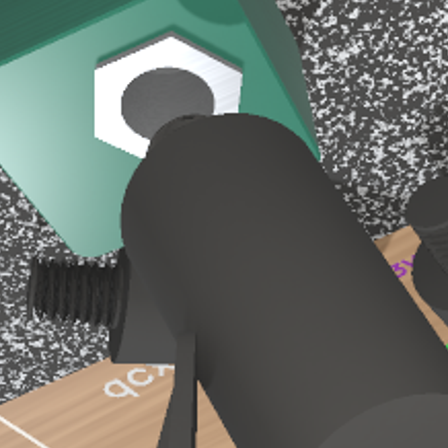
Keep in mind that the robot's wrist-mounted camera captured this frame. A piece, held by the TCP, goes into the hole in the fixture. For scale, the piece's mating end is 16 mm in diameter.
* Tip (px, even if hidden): (189, 156)
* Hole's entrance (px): (167, 106)
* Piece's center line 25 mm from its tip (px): (231, 223)
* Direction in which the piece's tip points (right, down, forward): [-0.28, -0.44, 0.86]
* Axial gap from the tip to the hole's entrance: 18.0 mm
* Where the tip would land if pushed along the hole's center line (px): (184, 91)
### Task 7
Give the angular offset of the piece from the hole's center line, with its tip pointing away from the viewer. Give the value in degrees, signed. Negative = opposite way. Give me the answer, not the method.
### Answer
16
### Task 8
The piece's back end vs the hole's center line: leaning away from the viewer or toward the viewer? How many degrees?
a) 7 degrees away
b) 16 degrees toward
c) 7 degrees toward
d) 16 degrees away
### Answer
b
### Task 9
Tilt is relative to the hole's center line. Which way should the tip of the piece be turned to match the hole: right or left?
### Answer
Right
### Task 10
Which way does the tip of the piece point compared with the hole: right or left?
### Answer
Left
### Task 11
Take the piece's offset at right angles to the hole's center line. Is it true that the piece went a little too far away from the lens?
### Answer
No
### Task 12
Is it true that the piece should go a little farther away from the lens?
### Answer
Yes
